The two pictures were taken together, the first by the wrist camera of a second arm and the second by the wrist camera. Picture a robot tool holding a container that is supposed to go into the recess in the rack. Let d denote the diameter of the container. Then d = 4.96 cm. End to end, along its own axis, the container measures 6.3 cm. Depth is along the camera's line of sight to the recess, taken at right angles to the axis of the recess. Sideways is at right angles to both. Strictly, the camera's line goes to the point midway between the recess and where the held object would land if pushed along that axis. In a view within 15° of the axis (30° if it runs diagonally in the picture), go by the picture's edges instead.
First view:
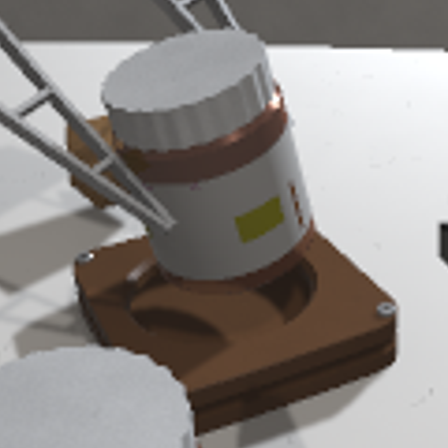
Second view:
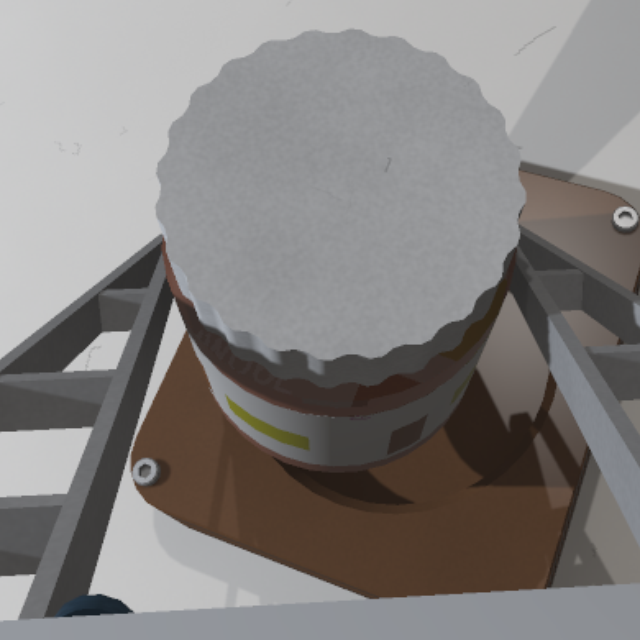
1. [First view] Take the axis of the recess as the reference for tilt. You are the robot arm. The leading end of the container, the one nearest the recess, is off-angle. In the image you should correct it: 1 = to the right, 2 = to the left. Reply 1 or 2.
2
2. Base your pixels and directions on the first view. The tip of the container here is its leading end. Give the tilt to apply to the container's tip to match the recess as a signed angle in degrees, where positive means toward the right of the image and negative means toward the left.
-10°
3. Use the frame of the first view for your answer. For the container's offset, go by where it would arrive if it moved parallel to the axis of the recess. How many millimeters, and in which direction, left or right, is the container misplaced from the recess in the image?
6.9 mm, right
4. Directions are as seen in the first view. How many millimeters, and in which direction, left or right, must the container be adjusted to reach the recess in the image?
6.9 mm, left
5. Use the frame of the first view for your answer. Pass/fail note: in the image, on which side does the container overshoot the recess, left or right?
Right
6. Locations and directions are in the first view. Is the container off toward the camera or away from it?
away
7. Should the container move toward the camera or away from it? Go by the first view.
toward
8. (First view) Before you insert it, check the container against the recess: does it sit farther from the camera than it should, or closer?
Farther
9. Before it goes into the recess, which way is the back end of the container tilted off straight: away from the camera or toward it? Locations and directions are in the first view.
The back end is tilted 6° toward the camera.
